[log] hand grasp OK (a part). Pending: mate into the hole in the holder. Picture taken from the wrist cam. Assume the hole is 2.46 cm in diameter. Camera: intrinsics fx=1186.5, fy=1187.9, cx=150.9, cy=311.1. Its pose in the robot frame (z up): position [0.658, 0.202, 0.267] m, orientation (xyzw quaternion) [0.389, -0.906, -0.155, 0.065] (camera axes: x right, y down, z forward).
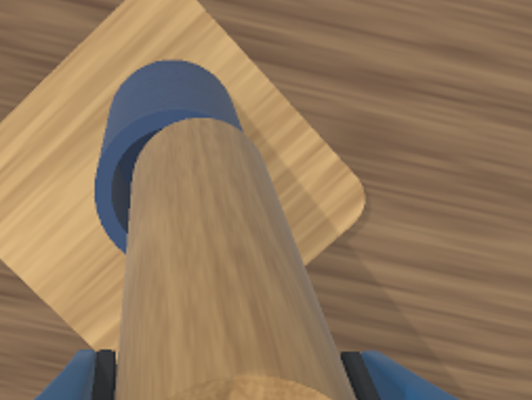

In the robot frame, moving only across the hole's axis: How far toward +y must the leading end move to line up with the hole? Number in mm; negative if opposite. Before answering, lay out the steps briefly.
Move to the right ≈ -3.6 mm, along [-0.69, -0.73, 0.00]
Move toward the bottom of the picture ≈ 5.4 mm, along [-0.73, 0.69, 0.00]
y: -3.6 × -0.73 + 5.4 × 0.69 = 6.4 mm
So: 6.4

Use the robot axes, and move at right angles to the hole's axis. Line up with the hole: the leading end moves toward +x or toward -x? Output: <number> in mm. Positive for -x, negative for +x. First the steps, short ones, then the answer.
Move to the right ≈ -3.6 mm, along [-0.69, -0.73, 0.00]
Move toward the bottom of the picture ≈ 5.4 mm, along [-0.73, 0.69, 0.00]
x: -3.6 × -0.69 + 5.4 × -0.73 = -1.5 mm
So: 1.5

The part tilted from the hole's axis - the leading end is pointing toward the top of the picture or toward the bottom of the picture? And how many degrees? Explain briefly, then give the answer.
Leading end at (199, 185)
50 mm back along its center line: (213, 276)
If it were straight, that would be at (213, 273)
The difference has a component of 3.2 px toward the bottom of the picture
At about 7.27 px/mm, that's 3.2 / 7.27 = 0.4 mm
Its tail end leans asin(0.4 / 50) = 0° that way
So: 0°

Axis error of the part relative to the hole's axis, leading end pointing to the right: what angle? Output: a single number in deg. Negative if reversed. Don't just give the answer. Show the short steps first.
Leading end at (199, 185)
50 mm back along its center line: (213, 276)
If it were straight, that would be at (213, 273)
The difference has a component of 0.2 px to the left
At about 7.61 px/mm, that's 0.2 / 7.61 = 0.0 mm
Its tail end leans asin(0.0 / 50) = 0° that way
So: 0

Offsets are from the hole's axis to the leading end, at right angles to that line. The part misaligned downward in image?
No

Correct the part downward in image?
Yes

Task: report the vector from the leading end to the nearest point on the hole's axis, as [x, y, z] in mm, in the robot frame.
[-1.4, 6.3, 0.0]

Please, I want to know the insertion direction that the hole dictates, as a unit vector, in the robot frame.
[0.00, 0.00, -1.00]

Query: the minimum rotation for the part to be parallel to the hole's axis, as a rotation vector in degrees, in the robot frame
[0, 0, 0]

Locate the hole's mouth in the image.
(176, 192)

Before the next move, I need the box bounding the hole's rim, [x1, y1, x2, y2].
[111, 127, 242, 255]

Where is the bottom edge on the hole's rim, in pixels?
(176, 255)

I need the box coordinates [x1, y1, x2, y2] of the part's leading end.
[132, 118, 267, 250]

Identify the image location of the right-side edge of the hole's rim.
(242, 192)

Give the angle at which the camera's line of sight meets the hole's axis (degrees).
14

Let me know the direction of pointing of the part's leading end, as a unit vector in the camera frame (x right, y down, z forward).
[0.00, -0.34, 0.94]

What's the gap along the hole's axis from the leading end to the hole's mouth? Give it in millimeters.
Unclear when looking along the axis: roughly 13 to 37 mm. A look from the side would help.

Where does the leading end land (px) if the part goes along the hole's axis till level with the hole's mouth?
(196, 163)

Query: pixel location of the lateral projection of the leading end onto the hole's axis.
(178, 216)
